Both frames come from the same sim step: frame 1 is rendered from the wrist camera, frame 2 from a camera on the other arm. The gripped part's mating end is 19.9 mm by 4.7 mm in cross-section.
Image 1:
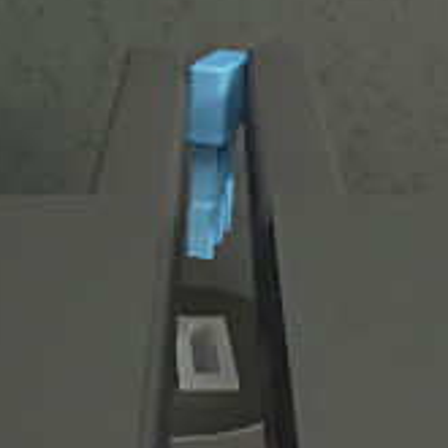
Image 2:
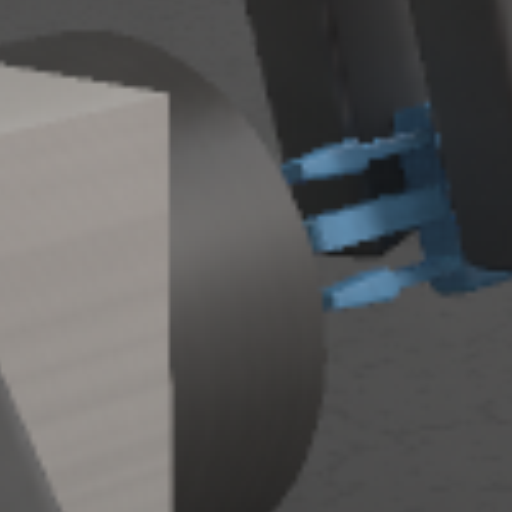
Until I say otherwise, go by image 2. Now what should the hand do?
Roll the gripped part 19° counterclockwise, as seen from its back end. Then guide it straight in.
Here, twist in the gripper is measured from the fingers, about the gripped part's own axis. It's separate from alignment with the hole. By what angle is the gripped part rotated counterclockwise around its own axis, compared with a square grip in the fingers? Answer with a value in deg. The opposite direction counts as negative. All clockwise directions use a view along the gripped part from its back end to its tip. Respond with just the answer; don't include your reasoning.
-13
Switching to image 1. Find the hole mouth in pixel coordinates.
[203, 346]
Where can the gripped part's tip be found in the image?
[209, 240]
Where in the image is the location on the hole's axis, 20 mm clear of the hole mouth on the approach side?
[208, 255]
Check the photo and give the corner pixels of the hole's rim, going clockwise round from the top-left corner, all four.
[187, 322], [211, 323], [221, 373], [194, 373]
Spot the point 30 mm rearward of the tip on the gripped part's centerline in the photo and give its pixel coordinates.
[218, 96]
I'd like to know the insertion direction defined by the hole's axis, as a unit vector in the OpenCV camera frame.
[-0.06, 0.99, 0.16]
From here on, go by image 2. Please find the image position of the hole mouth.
[164, 280]
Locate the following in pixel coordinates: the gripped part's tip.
[304, 238]
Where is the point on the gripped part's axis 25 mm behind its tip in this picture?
[443, 198]
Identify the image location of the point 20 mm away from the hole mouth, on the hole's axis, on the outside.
[286, 244]
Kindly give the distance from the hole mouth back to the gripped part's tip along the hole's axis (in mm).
23.2 mm
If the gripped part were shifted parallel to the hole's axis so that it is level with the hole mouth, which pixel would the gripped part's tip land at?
[163, 280]
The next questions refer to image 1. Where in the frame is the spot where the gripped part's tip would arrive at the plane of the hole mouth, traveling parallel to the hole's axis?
[203, 346]
